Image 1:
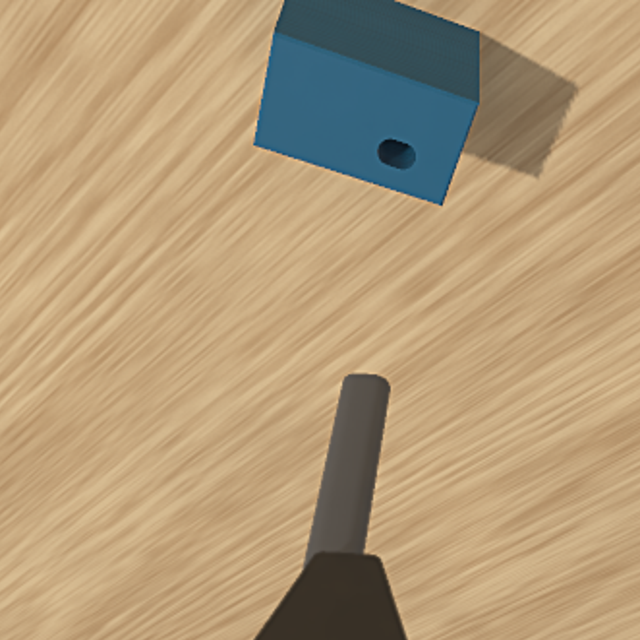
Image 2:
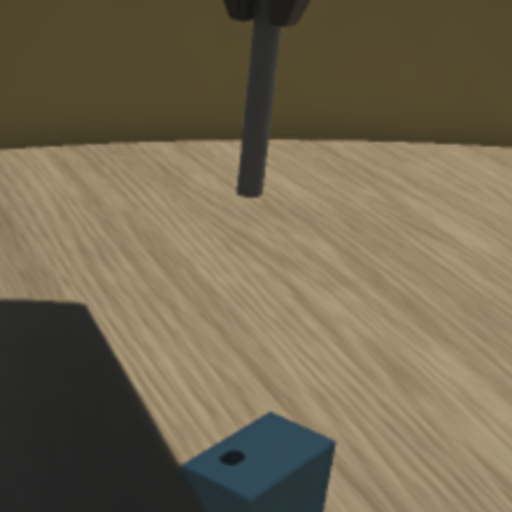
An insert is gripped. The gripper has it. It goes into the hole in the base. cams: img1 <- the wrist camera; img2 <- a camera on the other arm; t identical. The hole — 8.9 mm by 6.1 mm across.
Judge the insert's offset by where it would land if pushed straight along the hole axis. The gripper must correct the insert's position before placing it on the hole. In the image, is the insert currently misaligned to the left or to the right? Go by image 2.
To the left

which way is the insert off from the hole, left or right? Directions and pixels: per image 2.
left

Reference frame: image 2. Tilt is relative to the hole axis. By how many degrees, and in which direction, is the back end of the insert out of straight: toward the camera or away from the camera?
2.3°, away from the camera

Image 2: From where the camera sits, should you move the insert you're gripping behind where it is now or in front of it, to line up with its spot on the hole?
In front

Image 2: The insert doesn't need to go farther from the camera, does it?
No, it doesn't.
